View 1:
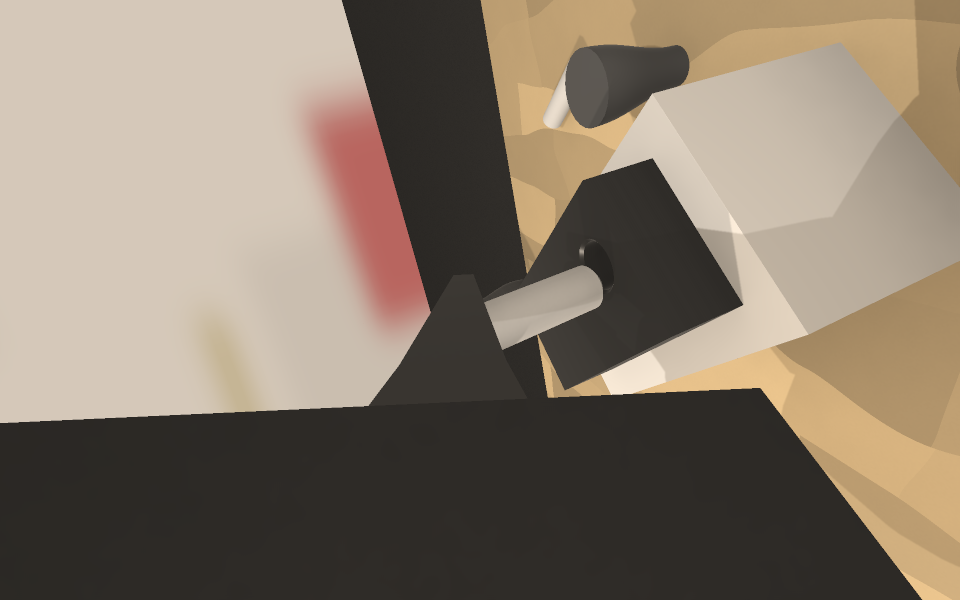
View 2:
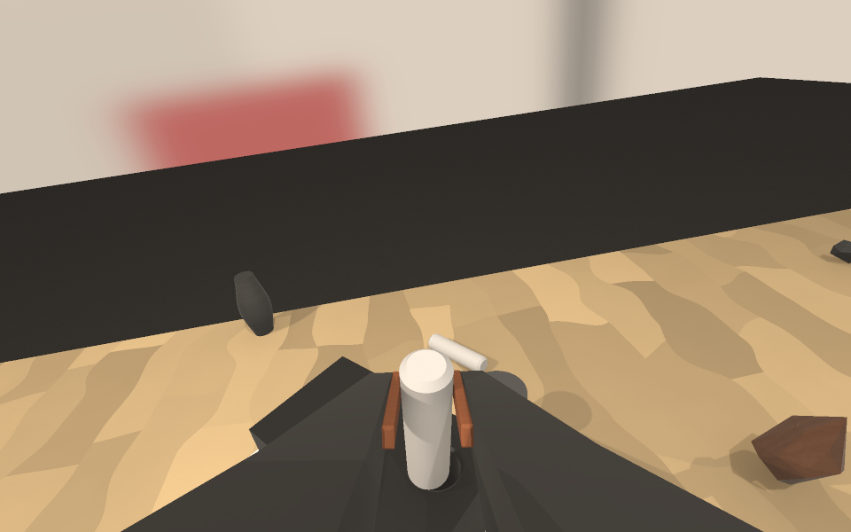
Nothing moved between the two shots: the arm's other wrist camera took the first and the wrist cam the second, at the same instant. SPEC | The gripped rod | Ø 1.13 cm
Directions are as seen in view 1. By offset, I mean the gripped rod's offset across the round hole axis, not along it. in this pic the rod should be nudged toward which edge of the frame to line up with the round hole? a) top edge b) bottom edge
a
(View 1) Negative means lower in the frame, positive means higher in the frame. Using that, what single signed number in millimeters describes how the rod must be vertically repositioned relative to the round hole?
+4 mm
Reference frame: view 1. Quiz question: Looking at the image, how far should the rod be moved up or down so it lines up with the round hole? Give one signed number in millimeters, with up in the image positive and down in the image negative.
+4 mm
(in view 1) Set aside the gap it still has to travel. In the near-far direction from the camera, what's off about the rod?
It's too near the camera.
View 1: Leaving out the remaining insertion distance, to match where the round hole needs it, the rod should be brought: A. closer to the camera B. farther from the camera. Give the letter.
B
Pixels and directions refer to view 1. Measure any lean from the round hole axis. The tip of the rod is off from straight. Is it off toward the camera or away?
away
